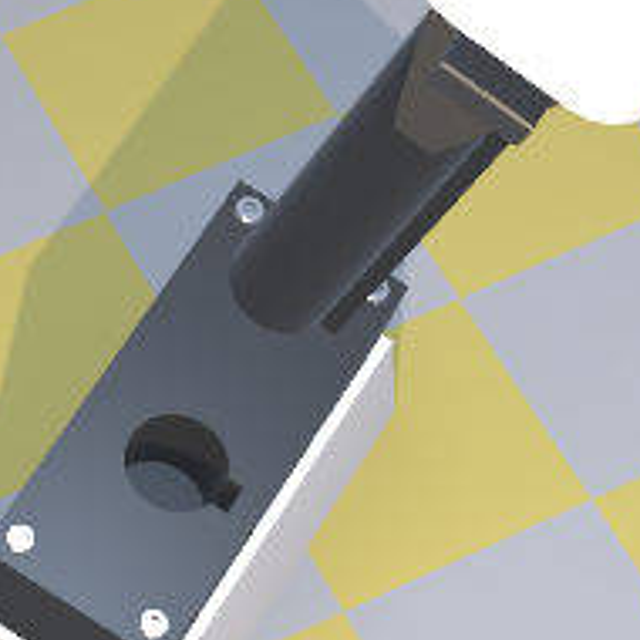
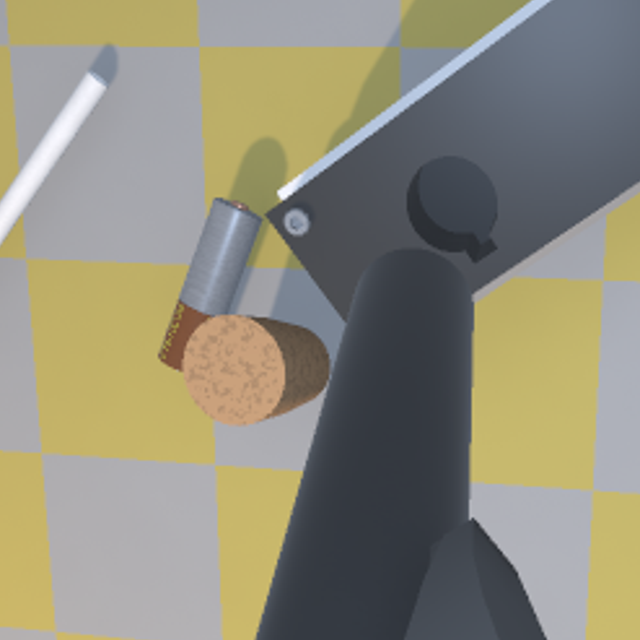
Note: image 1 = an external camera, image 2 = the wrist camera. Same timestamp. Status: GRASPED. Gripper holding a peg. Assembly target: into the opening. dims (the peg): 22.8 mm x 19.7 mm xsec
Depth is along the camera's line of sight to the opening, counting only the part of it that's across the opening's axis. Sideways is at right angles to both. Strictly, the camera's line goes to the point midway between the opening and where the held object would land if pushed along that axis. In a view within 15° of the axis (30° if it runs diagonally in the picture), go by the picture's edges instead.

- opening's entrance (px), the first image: (176, 463)
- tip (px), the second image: (414, 307)

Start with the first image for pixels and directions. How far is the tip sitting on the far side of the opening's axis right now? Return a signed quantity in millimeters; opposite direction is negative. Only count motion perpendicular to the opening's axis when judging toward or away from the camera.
-0.6

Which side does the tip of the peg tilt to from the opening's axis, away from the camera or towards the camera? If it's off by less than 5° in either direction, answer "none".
none
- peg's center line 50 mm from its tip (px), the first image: (378, 168)

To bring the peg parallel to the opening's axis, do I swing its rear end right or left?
left

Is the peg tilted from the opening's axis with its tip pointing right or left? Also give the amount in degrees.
left, 7°
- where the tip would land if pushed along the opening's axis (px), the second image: (458, 216)
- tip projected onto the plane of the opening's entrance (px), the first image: (188, 472)

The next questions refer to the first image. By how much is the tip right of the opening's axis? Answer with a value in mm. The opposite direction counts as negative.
2.9
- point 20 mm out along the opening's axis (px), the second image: (443, 220)
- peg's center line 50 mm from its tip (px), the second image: (393, 447)
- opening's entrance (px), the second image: (452, 205)
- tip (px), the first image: (282, 282)

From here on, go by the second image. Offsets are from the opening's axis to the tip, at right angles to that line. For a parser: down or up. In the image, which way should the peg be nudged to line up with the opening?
up
